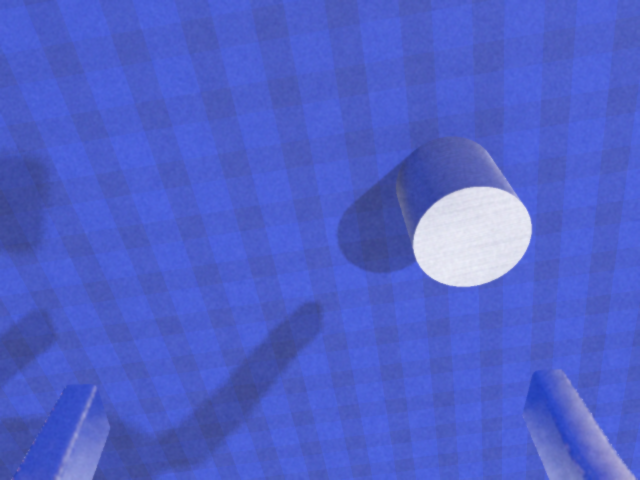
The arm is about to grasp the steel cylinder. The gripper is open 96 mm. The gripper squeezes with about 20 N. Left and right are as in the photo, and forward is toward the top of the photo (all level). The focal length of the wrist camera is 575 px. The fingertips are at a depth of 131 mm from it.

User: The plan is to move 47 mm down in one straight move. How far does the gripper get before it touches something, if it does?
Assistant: All the way
